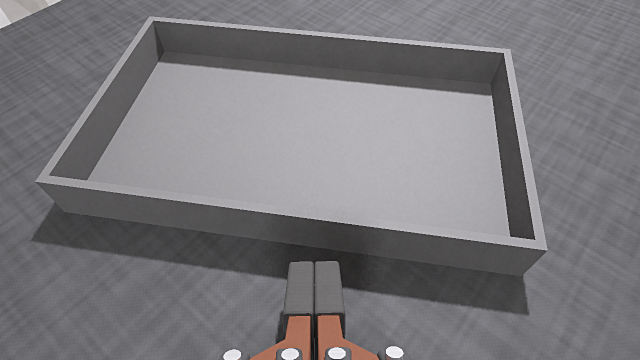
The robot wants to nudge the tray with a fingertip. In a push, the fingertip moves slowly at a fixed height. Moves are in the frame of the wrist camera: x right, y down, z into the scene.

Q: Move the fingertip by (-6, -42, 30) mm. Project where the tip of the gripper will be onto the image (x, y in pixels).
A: (303, 180)

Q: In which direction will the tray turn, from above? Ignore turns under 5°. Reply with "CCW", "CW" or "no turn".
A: no turn
